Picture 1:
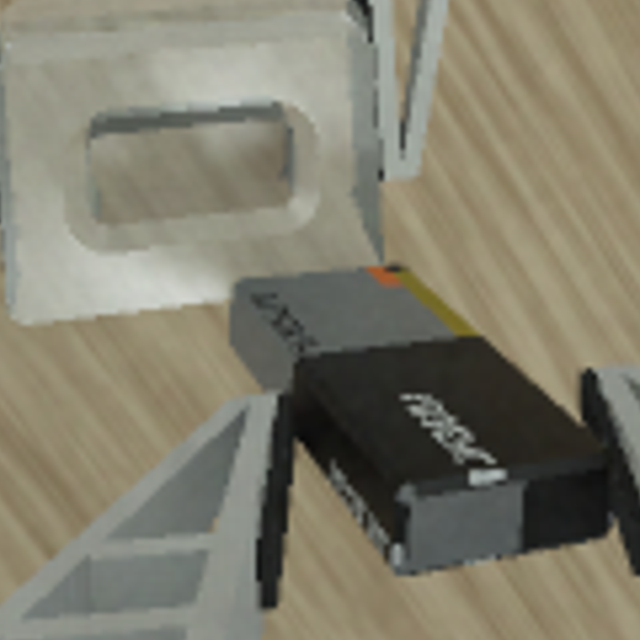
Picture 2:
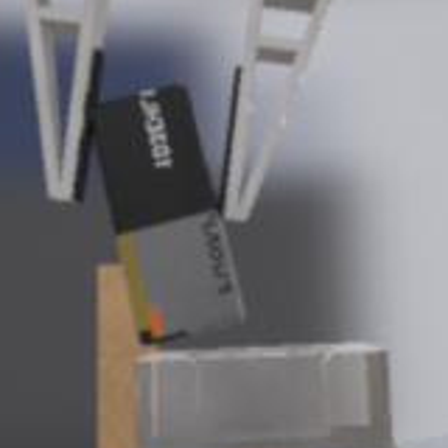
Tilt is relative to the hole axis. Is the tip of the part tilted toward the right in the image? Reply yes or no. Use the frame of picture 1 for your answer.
no
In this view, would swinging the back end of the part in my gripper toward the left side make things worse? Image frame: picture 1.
No
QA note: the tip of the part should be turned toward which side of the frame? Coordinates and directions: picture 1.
Right
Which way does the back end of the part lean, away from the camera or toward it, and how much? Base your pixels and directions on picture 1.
Away from the camera, 5 degrees.
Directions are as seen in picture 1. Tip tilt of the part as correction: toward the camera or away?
As correction, the tip should be tilted 5° away from the camera.
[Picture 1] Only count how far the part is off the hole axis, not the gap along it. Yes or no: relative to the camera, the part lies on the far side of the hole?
Yes
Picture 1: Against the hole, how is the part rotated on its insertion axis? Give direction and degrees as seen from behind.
Clockwise 6°
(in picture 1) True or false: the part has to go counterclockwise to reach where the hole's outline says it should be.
True.
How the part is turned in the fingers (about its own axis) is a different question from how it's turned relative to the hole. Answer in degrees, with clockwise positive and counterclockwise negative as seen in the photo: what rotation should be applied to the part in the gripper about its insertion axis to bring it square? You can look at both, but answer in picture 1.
-7°
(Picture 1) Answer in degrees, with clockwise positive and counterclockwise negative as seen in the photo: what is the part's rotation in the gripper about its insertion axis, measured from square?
+7°
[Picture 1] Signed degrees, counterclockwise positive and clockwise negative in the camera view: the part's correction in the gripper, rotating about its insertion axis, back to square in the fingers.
7°
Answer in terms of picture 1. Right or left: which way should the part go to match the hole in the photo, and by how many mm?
Left, 8 mm
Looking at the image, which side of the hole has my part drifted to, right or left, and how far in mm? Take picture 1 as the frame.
Right, 8 mm
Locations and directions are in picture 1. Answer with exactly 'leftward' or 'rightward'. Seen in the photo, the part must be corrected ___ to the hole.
leftward
